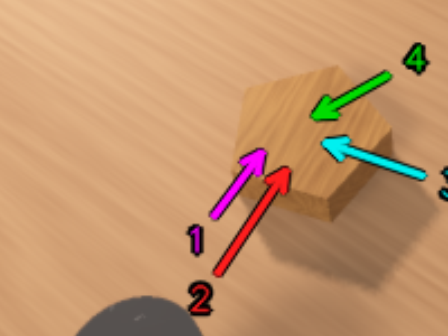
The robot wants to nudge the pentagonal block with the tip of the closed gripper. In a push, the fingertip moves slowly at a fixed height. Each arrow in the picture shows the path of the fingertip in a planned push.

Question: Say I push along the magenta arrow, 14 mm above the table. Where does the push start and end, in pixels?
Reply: From [214, 215] to [261, 153]

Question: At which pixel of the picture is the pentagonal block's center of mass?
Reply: [309, 140]

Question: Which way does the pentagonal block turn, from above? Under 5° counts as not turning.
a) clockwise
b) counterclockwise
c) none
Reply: a
